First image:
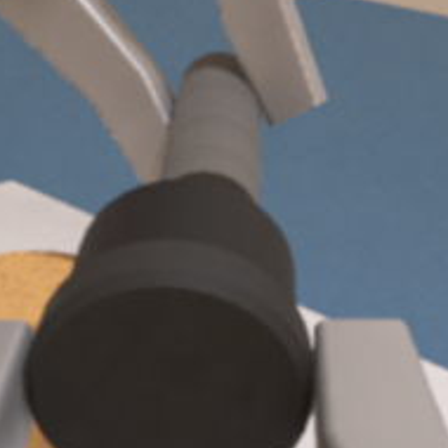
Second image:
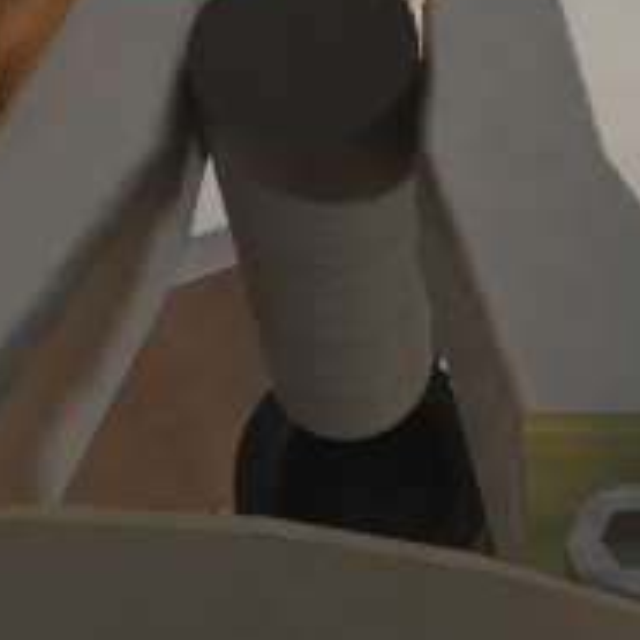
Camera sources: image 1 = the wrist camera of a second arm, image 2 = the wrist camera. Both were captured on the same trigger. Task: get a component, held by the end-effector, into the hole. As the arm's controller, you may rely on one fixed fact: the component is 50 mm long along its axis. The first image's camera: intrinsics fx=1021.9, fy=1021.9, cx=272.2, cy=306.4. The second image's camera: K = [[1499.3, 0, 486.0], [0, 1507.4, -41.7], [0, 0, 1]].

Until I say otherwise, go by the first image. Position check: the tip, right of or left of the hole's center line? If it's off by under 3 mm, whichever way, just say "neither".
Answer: neither
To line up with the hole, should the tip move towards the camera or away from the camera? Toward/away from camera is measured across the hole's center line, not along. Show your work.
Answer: The first image: tip at (205, 220), hole at (186, 278)
The second image: tip at (350, 358), hole at (364, 469)
Let g be the gap along the axis, d the offset away from the first image's camera, and s the offset to the right in the first image
s ≈ 1.5 mm
In the first image it looks 8.3 mm out along the axis: 0.52 g - 0.86 d + 0.01 s = 8.3
In the second image it looks 9.7 mm out along the axis: 0.33 g + 0.85 d + 0.41 s = 9.7
Solving: g = 20.5 mm, d = 2.7 mm
=> towards
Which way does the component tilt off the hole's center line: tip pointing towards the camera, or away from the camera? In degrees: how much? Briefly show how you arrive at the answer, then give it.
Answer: Tip at (205, 220)
50 mm back along its center line: (220, 93)
If it were straight, that would be at (220, 91)
The difference has a component of 1.4 px away from the camera
At about 5.3 px/mm, that's 1.4 / 5.3 = 0.3 mm
Its back end leans asin(0.3 / 50) = 0° that way
=> 0 degrees
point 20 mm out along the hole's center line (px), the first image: (196, 203)
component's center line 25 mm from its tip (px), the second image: (330, 229)
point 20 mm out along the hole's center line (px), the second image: (353, 394)
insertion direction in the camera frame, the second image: [-0.02, 0.61, 0.79]
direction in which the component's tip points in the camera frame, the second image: [-0.01, 0.61, 0.79]
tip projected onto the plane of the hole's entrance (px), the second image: (361, 439)
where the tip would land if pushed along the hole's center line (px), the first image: (195, 299)
